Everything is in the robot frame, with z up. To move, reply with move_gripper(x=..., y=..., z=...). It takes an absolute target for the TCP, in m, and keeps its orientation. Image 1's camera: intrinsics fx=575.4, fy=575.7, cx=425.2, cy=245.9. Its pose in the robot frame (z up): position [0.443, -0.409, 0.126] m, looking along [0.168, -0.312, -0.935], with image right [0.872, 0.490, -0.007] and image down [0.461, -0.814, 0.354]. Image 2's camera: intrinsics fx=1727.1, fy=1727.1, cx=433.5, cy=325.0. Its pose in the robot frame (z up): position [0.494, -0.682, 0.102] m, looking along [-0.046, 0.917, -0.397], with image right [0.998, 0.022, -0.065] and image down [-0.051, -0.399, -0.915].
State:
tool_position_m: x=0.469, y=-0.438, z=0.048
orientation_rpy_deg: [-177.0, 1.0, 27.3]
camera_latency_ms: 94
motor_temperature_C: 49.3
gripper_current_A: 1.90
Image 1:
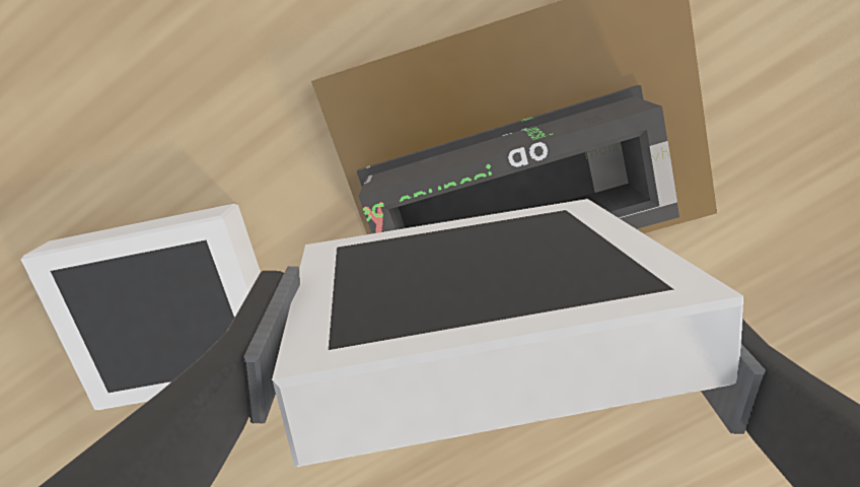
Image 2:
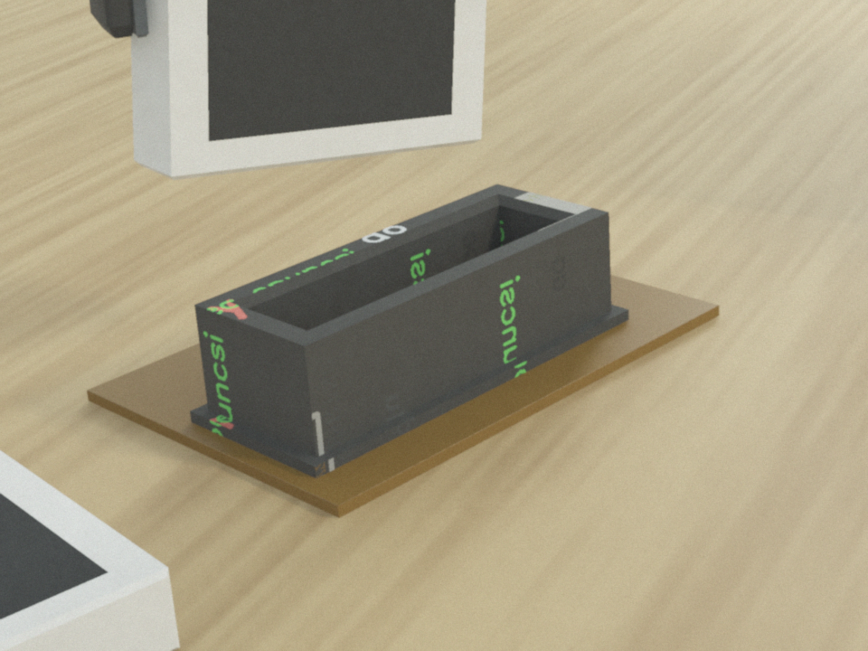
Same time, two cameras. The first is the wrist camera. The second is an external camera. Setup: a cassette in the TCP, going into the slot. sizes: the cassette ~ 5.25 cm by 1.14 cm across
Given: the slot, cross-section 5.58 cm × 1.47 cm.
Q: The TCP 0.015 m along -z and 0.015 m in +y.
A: move_gripper(x=0.469, y=-0.423, z=0.033)
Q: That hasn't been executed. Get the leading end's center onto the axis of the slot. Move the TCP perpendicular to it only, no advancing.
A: move_gripper(x=0.481, y=-0.429, z=0.048)
